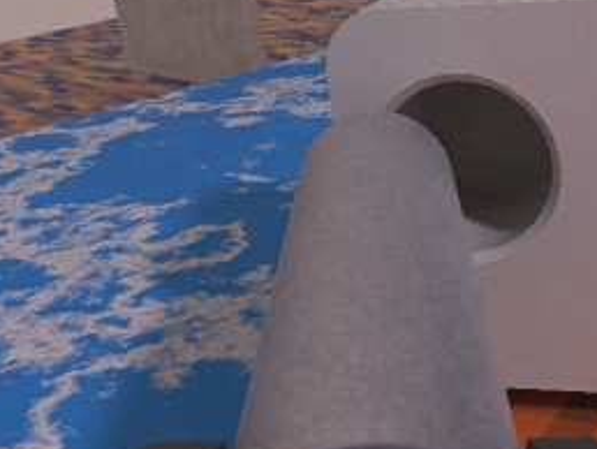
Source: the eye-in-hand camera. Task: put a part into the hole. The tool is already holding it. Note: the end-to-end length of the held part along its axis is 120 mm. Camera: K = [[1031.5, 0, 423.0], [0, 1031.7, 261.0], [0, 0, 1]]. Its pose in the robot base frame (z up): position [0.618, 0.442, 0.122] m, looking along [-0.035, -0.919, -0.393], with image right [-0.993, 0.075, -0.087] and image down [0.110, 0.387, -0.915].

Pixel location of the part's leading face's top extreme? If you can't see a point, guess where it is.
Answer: (375, 110)

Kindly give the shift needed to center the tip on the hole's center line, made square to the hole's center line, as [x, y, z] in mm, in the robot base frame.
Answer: [-14.6, 4.9, 0.4]

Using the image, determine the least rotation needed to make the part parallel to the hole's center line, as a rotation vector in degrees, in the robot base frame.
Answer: [-2, 1, -17]

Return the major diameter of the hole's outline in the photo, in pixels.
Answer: 179 px

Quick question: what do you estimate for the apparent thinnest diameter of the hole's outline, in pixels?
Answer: 166 px

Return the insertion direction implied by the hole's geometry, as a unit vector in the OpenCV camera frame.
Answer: [0.24, -0.40, 0.88]

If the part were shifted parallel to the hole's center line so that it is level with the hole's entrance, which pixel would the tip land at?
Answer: (386, 174)

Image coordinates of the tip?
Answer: (376, 185)

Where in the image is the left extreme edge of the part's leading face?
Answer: (299, 185)

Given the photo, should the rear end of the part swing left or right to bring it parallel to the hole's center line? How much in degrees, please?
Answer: Left, 16 degrees

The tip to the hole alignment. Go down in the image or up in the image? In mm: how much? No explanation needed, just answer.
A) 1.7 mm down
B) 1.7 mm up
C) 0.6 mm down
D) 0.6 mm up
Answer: B

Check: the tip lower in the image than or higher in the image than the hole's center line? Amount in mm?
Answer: Lower, 1.7 mm

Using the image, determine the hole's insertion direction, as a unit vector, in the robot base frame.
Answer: [-0.31, -0.95, 0.00]

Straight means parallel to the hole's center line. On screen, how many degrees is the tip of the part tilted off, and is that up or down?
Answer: 3°, down

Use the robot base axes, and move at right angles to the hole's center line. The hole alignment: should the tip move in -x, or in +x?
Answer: -x

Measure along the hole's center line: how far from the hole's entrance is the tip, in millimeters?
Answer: 6.9 mm
